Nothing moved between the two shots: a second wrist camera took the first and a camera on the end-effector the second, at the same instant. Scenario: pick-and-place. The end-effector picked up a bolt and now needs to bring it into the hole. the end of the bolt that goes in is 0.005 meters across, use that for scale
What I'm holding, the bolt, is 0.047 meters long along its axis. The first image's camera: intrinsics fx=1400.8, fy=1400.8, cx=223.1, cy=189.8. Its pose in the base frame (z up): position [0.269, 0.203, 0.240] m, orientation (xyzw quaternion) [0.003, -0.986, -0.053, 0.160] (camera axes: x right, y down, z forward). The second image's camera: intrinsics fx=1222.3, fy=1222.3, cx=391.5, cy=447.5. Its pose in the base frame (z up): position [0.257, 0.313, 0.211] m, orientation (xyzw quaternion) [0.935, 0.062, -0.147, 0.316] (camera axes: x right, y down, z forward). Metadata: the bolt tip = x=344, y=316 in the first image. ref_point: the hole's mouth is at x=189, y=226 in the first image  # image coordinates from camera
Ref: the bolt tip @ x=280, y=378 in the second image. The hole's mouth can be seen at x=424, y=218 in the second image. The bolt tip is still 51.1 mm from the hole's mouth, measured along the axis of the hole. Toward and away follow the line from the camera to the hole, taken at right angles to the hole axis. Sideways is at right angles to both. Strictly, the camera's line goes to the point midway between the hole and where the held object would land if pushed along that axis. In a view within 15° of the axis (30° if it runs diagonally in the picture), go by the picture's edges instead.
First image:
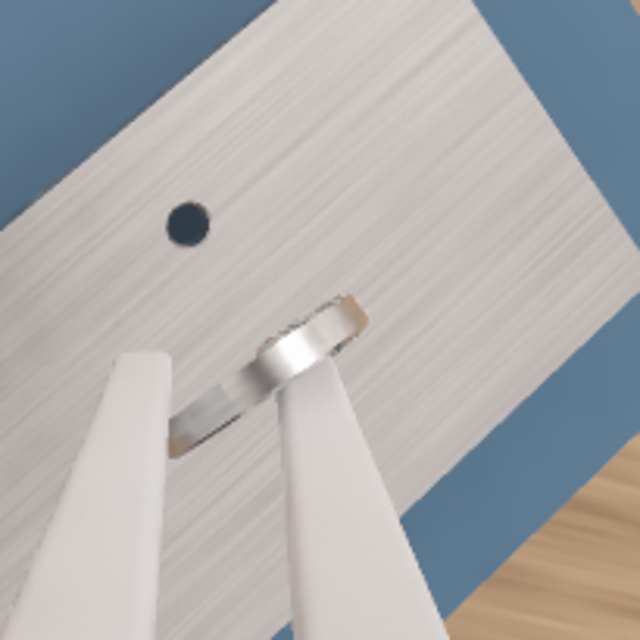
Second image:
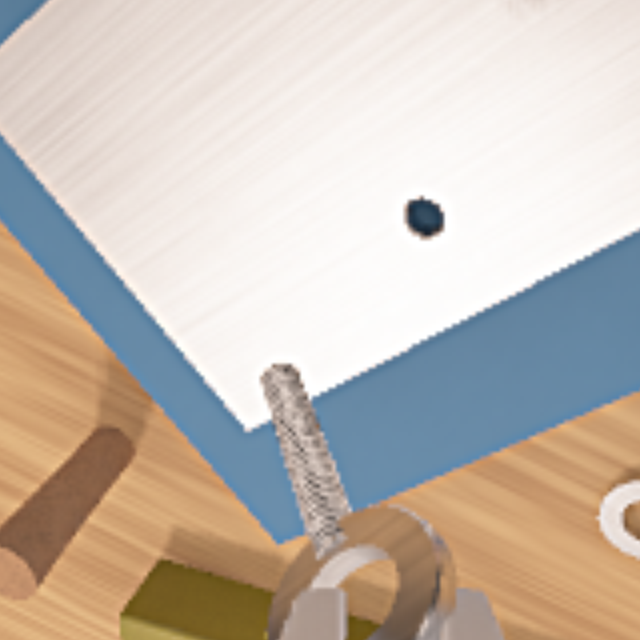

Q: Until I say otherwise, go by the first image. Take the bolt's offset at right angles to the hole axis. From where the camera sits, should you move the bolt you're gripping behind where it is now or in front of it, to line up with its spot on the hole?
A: In front
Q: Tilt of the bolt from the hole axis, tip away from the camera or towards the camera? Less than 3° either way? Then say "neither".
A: Away
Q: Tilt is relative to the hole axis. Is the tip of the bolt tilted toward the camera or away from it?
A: away
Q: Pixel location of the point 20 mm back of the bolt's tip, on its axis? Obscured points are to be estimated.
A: x=305, y=345
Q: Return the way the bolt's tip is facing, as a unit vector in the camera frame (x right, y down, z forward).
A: [0.27, -0.05, 0.96]
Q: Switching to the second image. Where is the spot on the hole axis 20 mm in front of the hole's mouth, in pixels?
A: x=381, y=281
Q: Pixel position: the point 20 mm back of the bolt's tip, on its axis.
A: x=318, y=489
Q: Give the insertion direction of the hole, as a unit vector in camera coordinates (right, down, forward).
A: [0.31, -0.57, 0.76]
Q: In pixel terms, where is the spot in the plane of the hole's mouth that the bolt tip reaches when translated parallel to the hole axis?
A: x=411, y=196
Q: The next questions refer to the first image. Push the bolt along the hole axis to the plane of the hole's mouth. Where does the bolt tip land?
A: x=202, y=248
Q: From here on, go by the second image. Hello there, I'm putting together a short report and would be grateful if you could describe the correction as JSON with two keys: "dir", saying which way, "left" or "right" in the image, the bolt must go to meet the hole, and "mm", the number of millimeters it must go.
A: {"dir": "right", "mm": 3.4}
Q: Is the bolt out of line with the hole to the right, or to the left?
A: left
